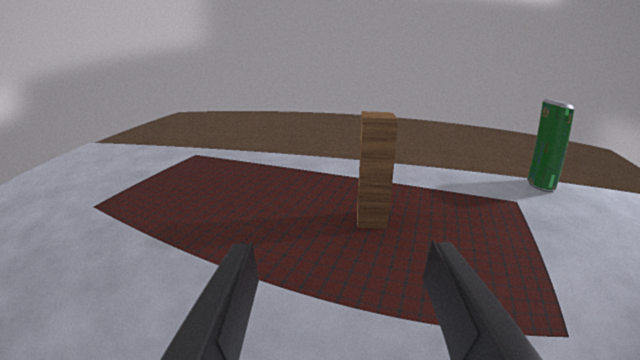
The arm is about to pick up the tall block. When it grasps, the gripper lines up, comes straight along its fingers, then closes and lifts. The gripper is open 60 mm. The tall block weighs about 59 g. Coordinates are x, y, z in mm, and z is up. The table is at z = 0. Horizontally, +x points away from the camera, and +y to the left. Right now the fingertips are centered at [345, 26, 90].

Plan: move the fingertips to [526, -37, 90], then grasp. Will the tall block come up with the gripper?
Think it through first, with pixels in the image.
Open fingertips: [363, 132] and [424, 133]
Their height above the table: 90 mm
Way in: a finger hits the tall block at [367, 128].
Answer: No.

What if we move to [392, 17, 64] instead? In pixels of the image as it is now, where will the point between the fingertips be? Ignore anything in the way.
[352, 244]

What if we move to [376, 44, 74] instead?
[297, 247]

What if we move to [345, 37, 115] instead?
[308, 201]

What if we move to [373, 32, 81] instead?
[324, 238]
